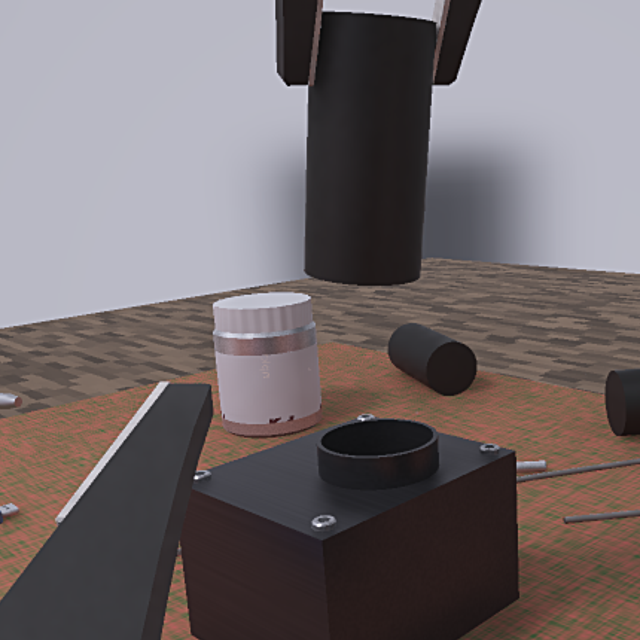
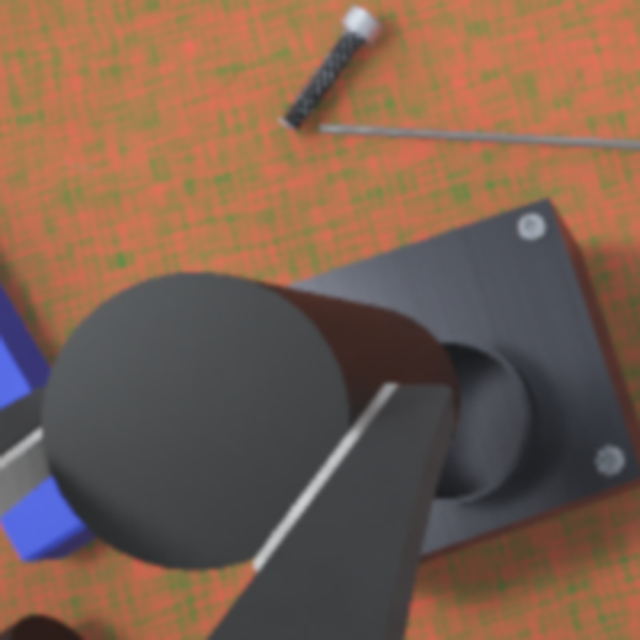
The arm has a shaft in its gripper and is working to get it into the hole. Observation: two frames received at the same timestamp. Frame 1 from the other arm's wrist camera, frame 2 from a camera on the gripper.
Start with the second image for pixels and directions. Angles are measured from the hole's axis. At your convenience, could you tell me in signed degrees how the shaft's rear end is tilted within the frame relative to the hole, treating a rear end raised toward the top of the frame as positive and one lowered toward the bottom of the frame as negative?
-5°
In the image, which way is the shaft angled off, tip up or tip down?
Tip up
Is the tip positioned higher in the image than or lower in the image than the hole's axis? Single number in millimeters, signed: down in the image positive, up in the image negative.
0.6
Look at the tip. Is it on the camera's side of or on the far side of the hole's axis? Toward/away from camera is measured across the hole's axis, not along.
Far side
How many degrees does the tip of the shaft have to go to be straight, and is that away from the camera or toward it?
5°, toward the camera
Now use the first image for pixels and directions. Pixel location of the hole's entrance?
(377, 436)
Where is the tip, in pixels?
(362, 272)
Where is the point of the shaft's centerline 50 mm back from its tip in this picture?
(370, 78)
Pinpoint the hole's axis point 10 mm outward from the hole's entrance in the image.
(375, 402)
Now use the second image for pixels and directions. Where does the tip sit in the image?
(362, 401)
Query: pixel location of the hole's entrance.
(445, 420)
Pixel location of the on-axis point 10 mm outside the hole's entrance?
(432, 416)
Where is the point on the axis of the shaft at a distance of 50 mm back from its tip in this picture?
(247, 415)
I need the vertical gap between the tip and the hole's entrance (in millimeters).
46.9 mm
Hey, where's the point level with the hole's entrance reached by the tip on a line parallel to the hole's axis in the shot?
(438, 421)
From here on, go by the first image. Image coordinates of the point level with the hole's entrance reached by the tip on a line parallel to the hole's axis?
(372, 438)
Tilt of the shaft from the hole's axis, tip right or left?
Left
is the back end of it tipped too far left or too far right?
right
